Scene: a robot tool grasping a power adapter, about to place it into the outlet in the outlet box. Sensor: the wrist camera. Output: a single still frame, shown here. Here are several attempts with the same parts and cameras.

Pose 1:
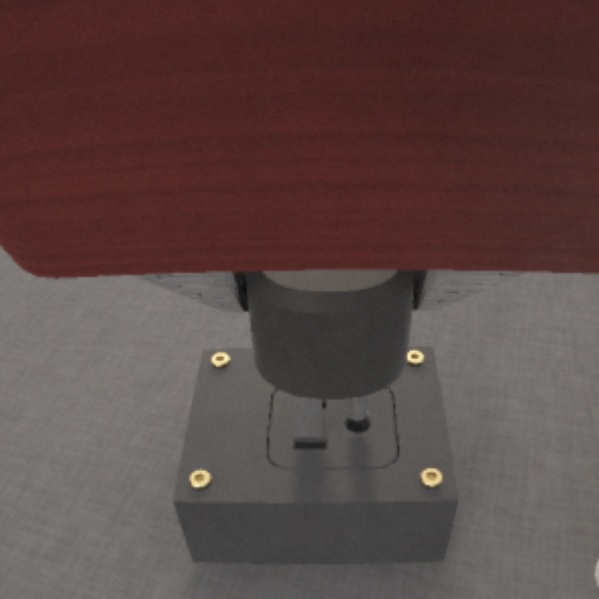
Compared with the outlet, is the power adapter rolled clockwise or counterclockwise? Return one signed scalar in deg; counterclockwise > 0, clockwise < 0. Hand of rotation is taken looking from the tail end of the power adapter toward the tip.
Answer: 0.0

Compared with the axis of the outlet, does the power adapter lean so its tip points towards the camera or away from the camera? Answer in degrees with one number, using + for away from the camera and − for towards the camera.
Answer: 0.0

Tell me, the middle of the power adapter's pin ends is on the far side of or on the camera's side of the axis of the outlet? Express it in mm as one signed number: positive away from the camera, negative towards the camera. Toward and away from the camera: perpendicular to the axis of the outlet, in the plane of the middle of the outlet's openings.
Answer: -0.1

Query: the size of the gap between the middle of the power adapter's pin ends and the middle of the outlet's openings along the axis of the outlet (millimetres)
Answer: 3.1

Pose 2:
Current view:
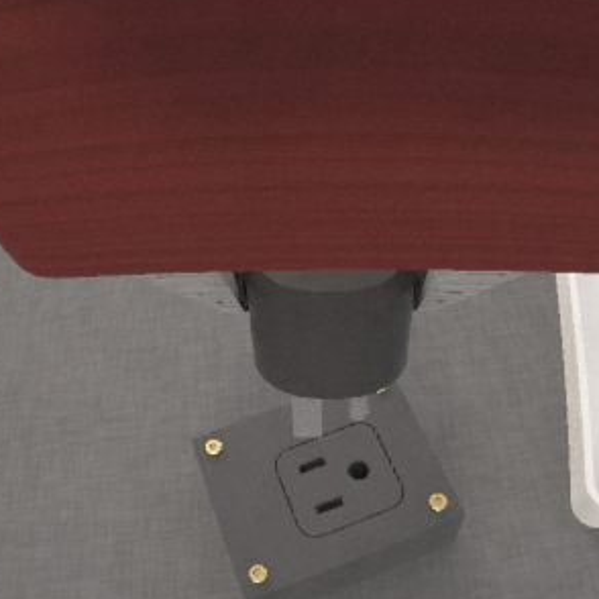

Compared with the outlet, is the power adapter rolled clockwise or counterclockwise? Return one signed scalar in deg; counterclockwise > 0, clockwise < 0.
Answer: -20.9

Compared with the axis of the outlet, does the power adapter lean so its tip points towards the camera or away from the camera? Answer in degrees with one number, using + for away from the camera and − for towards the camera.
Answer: -14.8

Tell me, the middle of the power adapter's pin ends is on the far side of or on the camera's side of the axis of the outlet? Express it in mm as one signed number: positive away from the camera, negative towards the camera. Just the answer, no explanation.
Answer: 3.2

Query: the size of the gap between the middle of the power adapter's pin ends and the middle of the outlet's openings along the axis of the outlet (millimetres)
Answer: 30.1

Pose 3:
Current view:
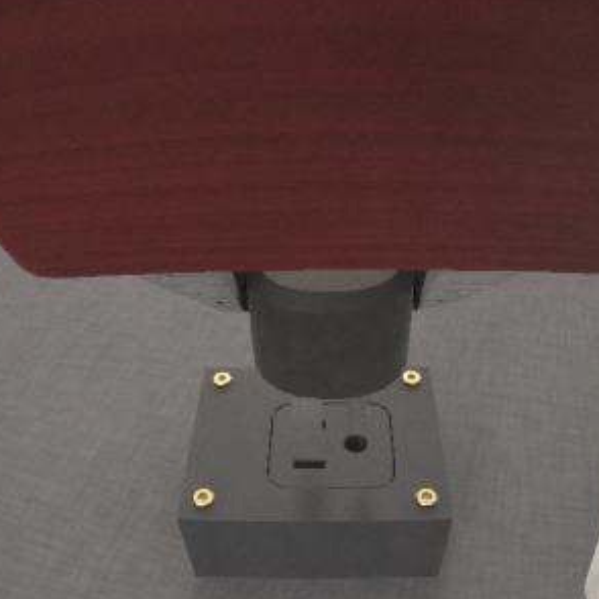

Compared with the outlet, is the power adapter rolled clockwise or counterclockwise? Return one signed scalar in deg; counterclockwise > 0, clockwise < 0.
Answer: 0.0

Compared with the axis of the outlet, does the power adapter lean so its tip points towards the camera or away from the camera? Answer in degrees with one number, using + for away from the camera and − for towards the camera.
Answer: 0.0

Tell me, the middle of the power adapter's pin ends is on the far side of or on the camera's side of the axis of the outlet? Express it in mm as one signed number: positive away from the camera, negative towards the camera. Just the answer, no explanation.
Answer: 0.0

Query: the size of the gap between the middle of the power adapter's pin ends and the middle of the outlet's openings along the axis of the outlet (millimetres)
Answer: 10.1

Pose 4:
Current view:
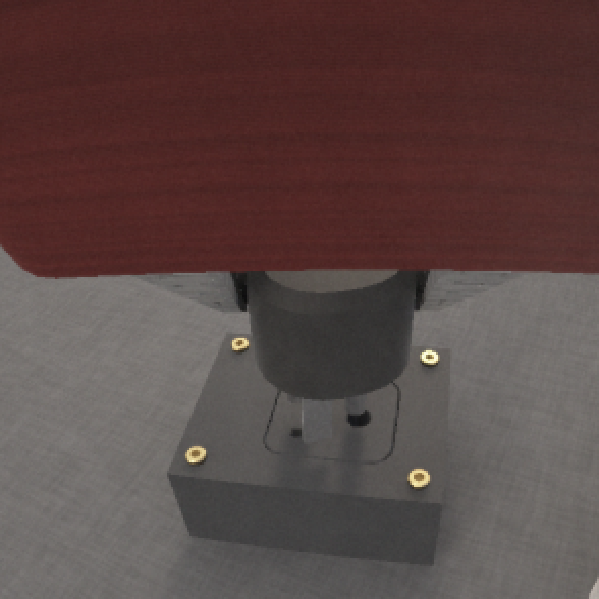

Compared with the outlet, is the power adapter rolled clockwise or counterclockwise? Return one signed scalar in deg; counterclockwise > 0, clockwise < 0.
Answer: 26.7

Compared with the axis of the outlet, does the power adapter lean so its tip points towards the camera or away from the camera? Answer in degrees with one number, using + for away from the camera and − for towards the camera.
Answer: 0.3

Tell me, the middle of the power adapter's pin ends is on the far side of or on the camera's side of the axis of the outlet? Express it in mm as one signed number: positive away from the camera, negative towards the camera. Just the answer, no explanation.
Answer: -2.6

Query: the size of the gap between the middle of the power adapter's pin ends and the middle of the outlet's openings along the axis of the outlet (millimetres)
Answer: 3.0

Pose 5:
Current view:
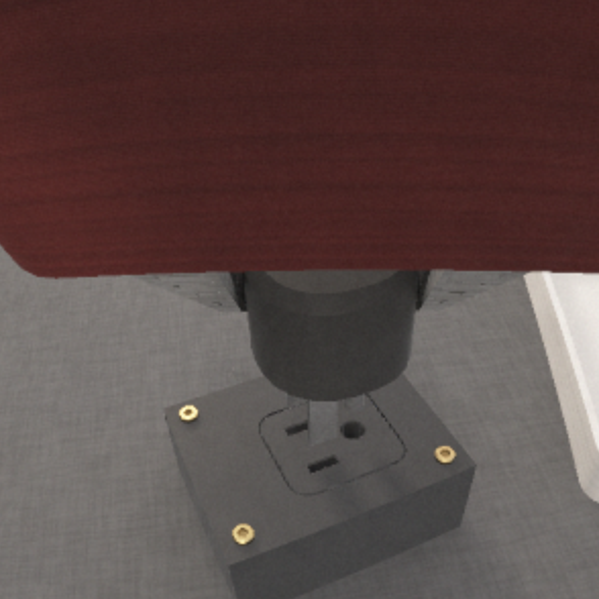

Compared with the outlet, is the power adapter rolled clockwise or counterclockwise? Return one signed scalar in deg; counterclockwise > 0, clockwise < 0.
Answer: 0.0

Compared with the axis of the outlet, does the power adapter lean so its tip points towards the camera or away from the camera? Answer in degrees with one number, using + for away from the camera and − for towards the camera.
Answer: -0.3

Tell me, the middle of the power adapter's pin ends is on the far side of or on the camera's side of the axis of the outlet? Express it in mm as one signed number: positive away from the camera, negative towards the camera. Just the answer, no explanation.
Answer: 0.0

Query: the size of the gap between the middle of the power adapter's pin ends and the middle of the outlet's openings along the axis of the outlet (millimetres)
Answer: 8.1

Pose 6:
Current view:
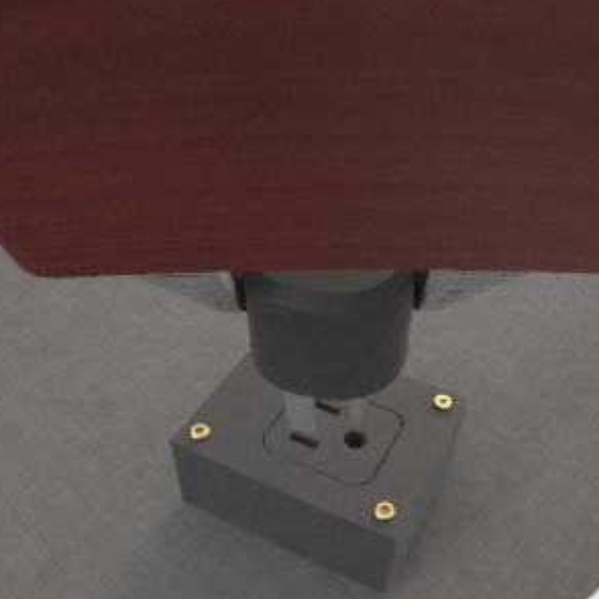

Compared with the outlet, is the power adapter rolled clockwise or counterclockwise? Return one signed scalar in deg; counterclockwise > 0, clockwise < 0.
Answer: 10.1

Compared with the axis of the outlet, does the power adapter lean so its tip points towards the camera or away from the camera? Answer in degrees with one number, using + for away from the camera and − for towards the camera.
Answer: -0.4

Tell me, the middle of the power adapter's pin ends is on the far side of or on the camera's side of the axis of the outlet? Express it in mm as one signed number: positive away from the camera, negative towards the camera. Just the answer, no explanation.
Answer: -6.6

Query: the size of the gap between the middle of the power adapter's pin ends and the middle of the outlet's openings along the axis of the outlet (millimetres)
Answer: 12.9

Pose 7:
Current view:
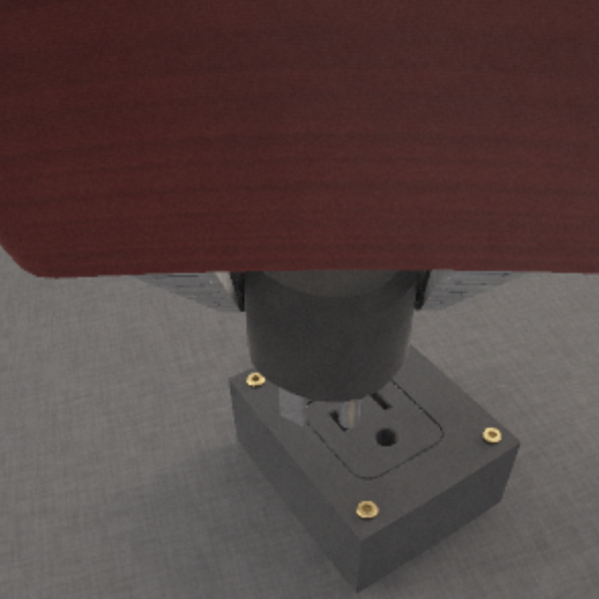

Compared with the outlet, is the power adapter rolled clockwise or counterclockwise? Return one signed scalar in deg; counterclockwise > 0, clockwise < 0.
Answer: 24.2

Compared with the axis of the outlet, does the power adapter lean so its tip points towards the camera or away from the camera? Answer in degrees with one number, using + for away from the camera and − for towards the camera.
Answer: 0.9

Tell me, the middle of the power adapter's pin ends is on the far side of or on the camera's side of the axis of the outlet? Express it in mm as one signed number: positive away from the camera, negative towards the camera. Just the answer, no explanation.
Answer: -8.1

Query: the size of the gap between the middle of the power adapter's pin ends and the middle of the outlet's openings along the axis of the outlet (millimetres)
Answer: 11.9

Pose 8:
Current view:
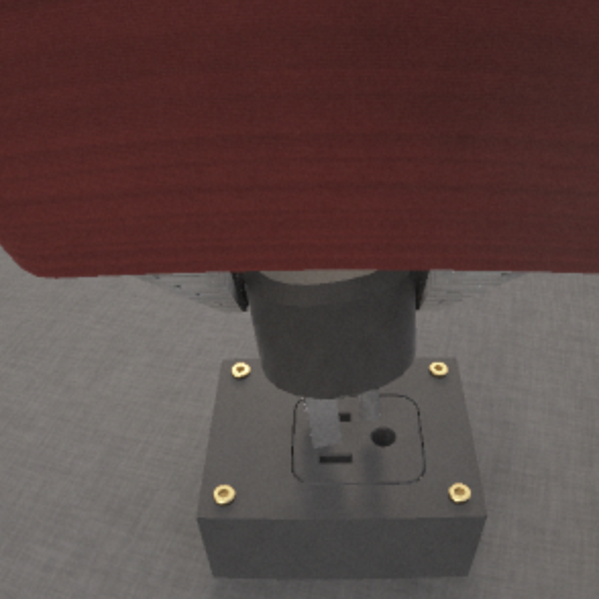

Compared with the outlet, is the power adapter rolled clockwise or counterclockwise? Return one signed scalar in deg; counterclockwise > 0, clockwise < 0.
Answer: 9.8

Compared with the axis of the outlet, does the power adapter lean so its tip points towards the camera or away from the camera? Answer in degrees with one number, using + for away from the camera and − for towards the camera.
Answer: -4.3

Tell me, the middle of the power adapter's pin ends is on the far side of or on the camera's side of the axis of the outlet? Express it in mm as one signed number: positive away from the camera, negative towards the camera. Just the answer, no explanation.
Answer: 1.4

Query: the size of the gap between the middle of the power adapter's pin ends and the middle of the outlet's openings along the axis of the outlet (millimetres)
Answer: 3.7
